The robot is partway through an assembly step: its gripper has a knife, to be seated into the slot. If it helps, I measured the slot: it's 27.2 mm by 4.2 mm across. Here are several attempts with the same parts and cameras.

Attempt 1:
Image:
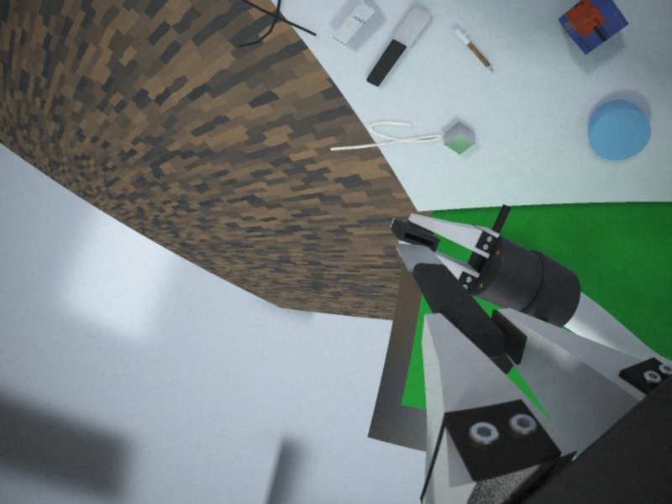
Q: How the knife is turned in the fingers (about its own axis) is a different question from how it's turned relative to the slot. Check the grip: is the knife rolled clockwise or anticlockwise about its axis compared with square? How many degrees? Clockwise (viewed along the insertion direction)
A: clockwise, 4 degrees

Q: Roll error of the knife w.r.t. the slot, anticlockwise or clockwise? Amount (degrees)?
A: anticlockwise, 14 degrees
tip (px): x=410, y=245
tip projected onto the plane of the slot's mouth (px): x=407, y=241

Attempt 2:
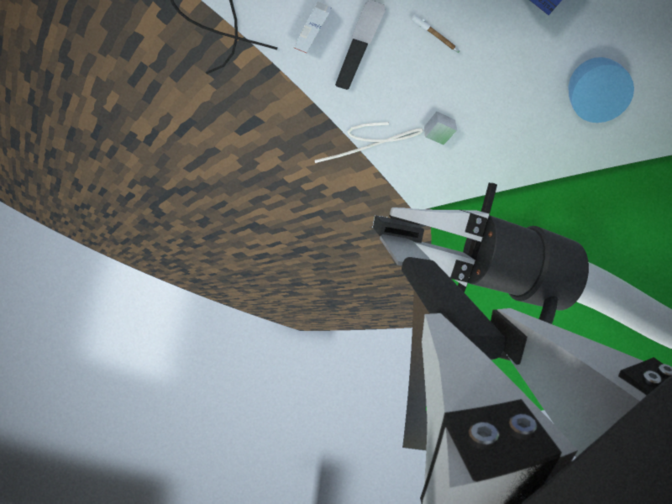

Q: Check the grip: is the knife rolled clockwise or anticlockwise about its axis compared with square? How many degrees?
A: clockwise, 10 degrees

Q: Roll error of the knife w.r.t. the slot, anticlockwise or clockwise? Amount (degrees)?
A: 0 degrees
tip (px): x=394, y=236
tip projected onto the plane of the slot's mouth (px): x=393, y=236

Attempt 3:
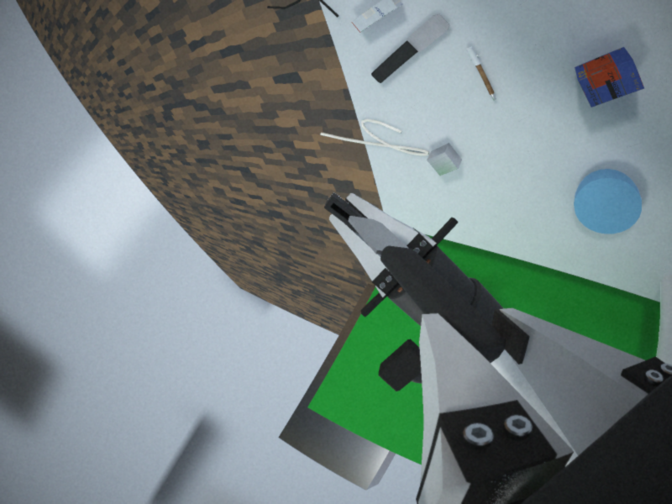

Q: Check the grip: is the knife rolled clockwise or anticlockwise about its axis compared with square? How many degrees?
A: clockwise, 14 degrees

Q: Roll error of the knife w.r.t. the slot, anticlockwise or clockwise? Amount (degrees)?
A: anticlockwise, 25 degrees
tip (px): x=361, y=218
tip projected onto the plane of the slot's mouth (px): x=360, y=214

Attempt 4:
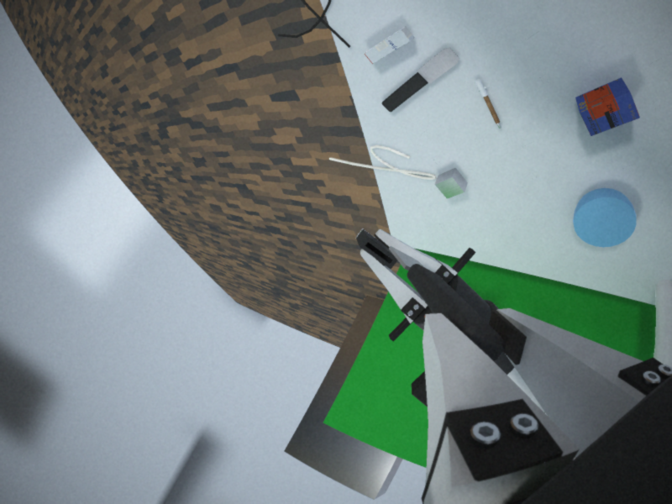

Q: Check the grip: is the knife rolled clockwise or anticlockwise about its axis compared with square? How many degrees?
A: clockwise, 28 degrees

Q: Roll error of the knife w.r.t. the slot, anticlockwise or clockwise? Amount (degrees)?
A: anticlockwise, 8 degrees
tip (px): x=401, y=252
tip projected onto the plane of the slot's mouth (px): x=395, y=245

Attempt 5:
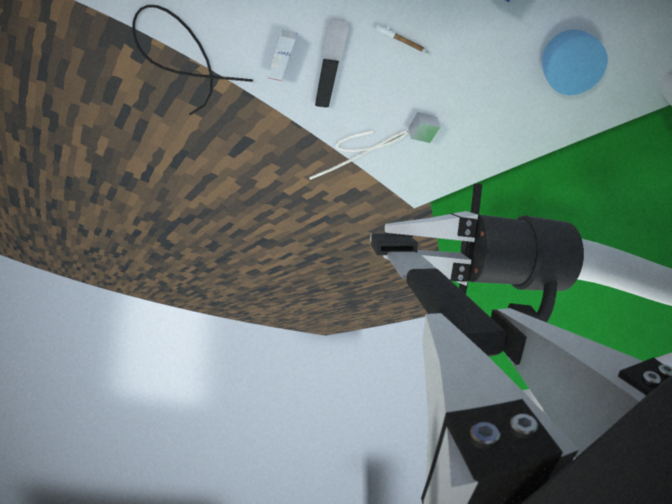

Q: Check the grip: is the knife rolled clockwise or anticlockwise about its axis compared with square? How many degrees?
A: 0 degrees

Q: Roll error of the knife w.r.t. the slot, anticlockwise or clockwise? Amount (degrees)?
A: 0 degrees
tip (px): x=401, y=252
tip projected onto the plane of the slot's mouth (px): x=397, y=248

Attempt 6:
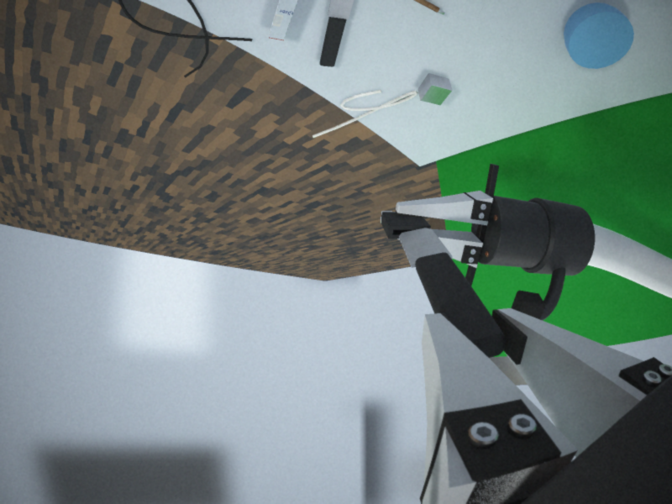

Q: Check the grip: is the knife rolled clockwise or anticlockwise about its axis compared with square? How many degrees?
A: anticlockwise, 13 degrees

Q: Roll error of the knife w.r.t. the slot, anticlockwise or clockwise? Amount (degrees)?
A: anticlockwise, 14 degrees
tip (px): x=413, y=231
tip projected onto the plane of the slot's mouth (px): x=411, y=227

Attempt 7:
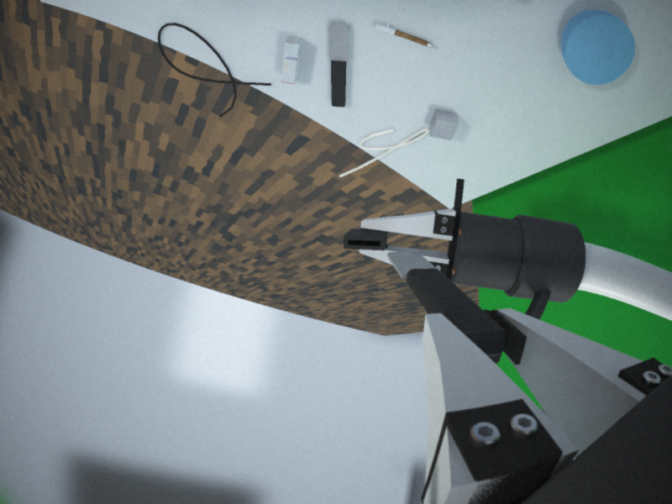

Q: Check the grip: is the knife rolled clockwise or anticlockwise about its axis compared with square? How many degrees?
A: 0 degrees

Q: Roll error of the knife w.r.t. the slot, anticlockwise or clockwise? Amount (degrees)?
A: 0 degrees
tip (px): x=401, y=252
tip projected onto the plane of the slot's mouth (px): x=401, y=248

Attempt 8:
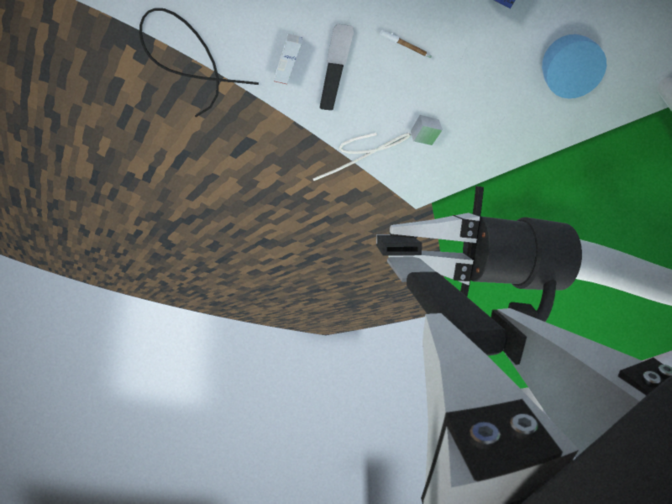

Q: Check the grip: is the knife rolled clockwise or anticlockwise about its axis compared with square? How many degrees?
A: 0 degrees

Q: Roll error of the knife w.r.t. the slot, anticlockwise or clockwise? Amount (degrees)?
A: 0 degrees
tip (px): x=401, y=257
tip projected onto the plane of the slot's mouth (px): x=395, y=250
